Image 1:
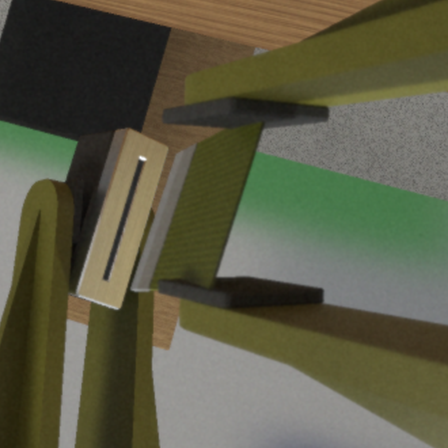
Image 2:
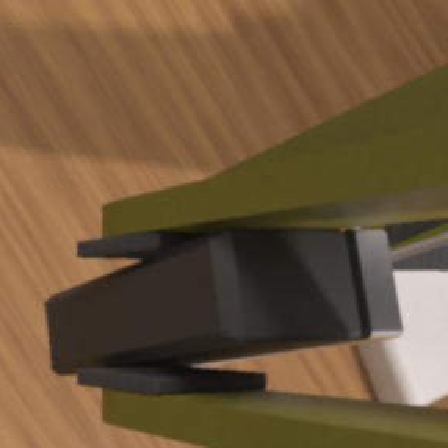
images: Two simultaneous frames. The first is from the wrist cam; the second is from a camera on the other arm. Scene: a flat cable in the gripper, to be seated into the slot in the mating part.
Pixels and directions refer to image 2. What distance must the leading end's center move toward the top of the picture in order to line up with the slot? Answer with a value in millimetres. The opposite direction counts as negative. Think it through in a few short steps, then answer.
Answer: Leading end at (383, 261), slot at (262, 311)
Gap along the axis ≈ 21.5 mm
Pushed straight in, it lands at (266, 261)
Its miss has a component of 49.9 px toward the top of the picture
Scale that way ≈ 6.99 px/mm
Offset = 49.9 / 6.99 = 7.1 mm
Answer: -7.1

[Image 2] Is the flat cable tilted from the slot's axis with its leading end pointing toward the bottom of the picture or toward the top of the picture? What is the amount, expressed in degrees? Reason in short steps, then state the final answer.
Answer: Leading end at (383, 261)
10 mm back along its center line: (424, 242)
If it were straight, that would be at (434, 261)
The difference has a component of 19.0 px toward the top of the picture
At about 6.48 px/mm, that's 19.0 / 6.48 = 2.9 mm
Its rear end leans asin(2.9 / 10) = 17° that way, so its leading end points toward the bottom of the picture
Answer: down, 17 degrees

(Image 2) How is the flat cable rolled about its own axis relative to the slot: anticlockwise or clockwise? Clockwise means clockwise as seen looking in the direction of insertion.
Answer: clockwise

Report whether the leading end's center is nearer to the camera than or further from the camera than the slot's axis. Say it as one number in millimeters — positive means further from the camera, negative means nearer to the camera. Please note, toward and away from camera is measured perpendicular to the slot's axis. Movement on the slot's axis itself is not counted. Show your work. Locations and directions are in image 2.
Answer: Image 2: leading end at (383, 261), slot at (262, 311)
Image 1: leading end at (155, 221), slot at (124, 218)
Let g be the gap along the axis, d the offset away from image 2's camera, and s the offset downward in image 2
s ≈ -7.1 mm
In image 2 it looks 16.4 mm out along the axis: 0.73 g - 0.68 d - 0.03 s = 16.4
In image 1 it looks 0.1 mm across the axis (down is positive): -1.0 d + 0.08 s = 0.1
Solving: g = 21.6 mm, d = -0.7 mm
Answer: -0.7

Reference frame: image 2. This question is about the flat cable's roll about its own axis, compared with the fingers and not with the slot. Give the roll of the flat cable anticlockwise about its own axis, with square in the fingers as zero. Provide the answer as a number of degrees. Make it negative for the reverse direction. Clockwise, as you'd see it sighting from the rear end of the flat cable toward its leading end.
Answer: -21

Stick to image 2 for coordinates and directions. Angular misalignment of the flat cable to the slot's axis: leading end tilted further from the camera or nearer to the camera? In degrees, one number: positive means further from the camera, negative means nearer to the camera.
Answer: -7
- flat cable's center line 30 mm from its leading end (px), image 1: (225, 200)
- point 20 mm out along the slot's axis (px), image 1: (179, 222)
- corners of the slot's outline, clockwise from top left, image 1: (140, 157), (145, 160), (108, 280), (103, 278)
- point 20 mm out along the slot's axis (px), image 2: (371, 309)
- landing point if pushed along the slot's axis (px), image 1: (98, 217)
